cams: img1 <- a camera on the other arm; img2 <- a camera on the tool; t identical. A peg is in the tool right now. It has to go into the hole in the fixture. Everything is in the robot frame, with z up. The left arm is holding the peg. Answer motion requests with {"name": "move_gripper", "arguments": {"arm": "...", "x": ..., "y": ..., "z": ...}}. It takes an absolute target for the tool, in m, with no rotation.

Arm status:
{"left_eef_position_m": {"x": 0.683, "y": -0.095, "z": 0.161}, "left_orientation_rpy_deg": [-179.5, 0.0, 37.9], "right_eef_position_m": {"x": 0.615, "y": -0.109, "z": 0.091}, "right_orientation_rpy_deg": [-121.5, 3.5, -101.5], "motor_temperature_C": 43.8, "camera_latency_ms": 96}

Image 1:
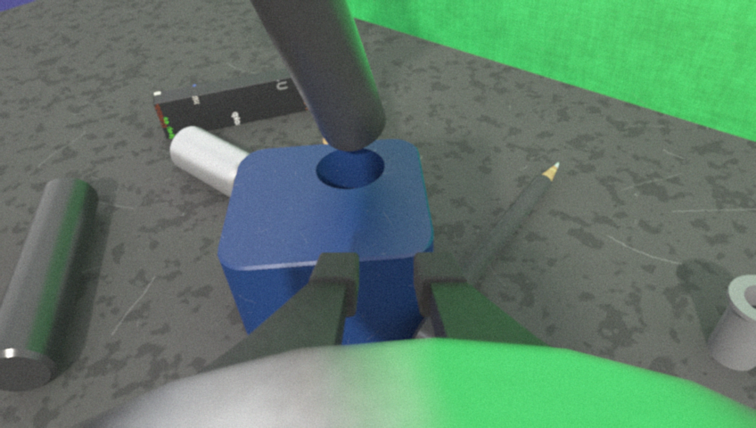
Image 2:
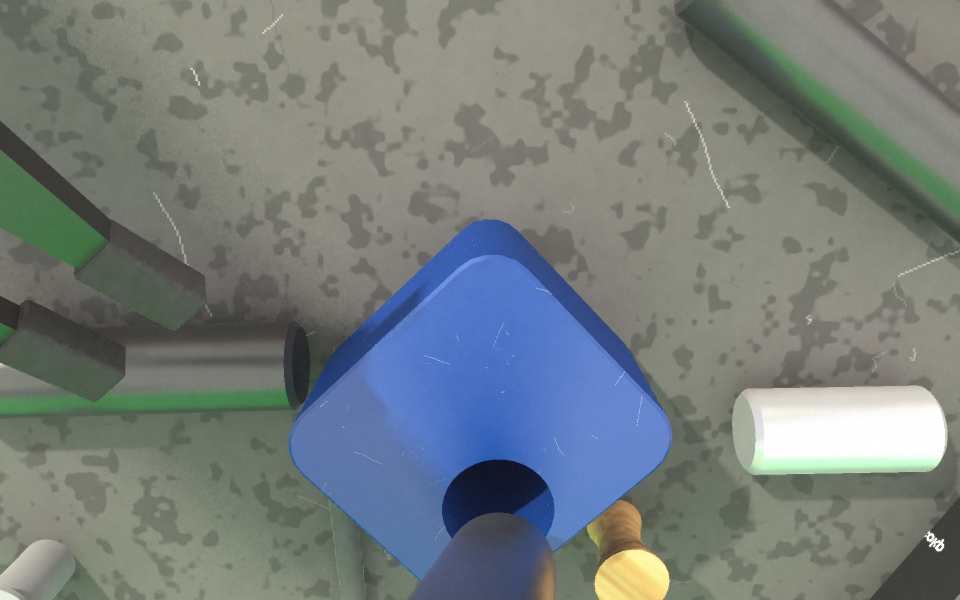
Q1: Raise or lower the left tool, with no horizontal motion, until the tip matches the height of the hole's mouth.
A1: {"name": "move_gripper", "arguments": {"arm": "left", "x": 0.683, "y": -0.095, "z": 0.143}}

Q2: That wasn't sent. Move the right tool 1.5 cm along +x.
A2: {"name": "move_gripper", "arguments": {"arm": "right", "x": 0.630, "y": -0.109, "z": 0.091}}
